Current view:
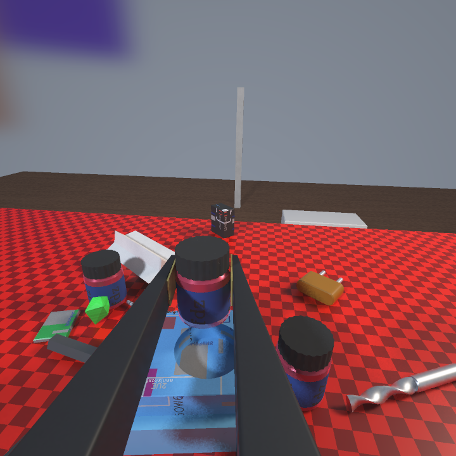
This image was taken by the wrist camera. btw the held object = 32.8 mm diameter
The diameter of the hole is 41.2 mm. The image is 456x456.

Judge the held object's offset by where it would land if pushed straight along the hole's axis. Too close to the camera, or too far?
Too far.
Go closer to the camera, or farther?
Closer.
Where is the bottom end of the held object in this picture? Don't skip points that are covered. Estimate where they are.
(204, 311)
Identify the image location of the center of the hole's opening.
(208, 347)
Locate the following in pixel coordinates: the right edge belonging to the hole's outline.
(242, 345)
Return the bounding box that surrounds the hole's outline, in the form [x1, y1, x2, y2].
[174, 322, 243, 378]
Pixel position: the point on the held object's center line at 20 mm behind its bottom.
(203, 285)
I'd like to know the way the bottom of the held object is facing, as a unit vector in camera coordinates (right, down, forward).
[-0.01, 0.92, 0.40]
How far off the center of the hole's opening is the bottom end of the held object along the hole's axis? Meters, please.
0.012 m
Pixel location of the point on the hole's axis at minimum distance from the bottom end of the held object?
(208, 331)
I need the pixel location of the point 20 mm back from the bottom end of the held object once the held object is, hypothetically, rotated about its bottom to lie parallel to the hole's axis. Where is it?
(203, 285)
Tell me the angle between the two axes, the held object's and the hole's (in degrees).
0
